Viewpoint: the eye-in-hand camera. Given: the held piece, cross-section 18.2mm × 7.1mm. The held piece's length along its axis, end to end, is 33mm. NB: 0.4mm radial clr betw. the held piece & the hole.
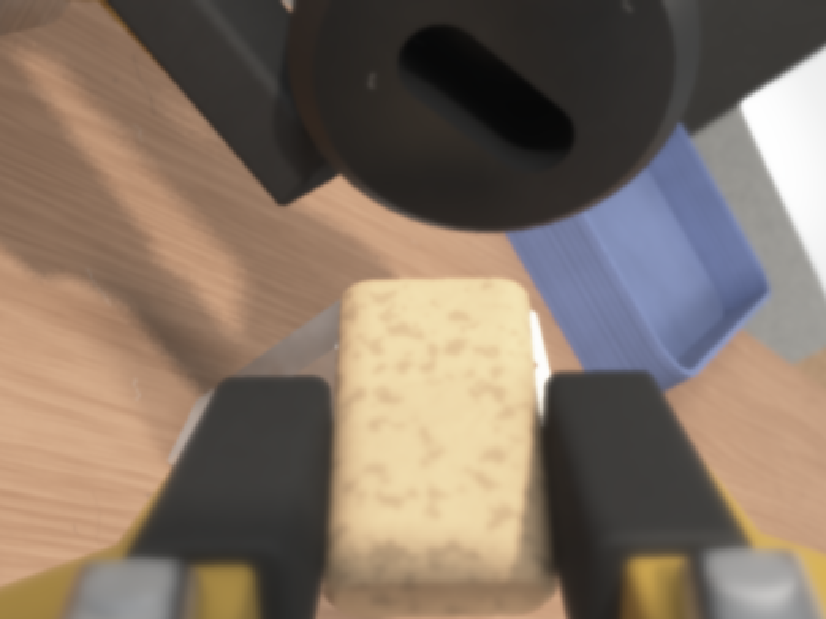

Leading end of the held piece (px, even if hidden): [434, 300]
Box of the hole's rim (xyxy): [397, 24, 575, 172]
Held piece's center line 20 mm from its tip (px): [438, 464]

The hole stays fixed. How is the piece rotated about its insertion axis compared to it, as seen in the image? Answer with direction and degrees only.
counterclockwise 41 degrees

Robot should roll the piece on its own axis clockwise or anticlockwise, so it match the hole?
clockwise

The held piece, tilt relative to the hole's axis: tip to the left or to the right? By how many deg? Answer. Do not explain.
1° left

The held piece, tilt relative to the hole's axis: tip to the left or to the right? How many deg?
1° left

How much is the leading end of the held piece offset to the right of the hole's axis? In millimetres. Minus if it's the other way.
-5.2

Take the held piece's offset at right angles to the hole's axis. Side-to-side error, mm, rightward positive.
-5.2 mm
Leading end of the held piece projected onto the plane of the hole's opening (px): [435, 237]
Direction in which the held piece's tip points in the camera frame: [-0.02, -0.80, 0.60]

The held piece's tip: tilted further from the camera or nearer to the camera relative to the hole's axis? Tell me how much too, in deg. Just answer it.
0°

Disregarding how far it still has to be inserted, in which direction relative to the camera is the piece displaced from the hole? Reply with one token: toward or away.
away
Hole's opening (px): [488, 103]
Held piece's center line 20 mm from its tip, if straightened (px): [432, 464]
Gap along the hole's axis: 9.3 mm
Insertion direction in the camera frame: [0.00, -0.80, 0.61]
